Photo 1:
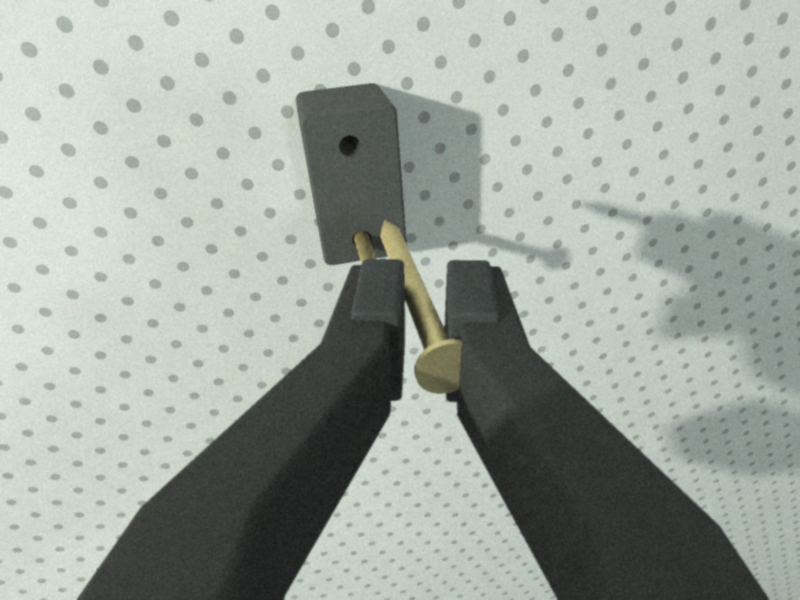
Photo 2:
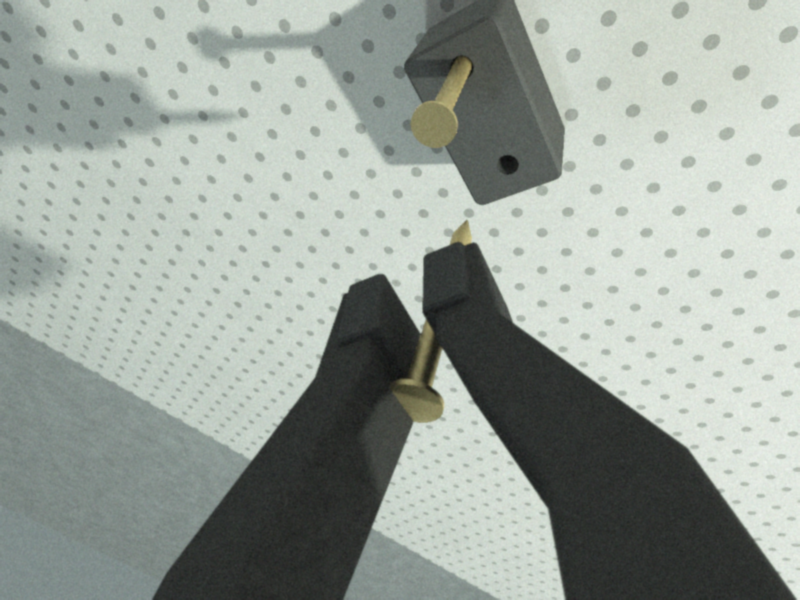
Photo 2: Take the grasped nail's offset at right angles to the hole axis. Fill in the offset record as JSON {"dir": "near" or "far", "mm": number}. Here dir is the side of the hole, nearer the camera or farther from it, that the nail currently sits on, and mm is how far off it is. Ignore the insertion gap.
{"dir": "near", "mm": 3.8}
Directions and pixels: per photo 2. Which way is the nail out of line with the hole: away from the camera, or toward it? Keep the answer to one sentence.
It is out of line toward the camera.
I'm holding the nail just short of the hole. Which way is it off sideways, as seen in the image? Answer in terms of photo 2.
Left.
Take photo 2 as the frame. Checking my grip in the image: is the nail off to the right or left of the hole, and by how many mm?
Left, 6.6 mm
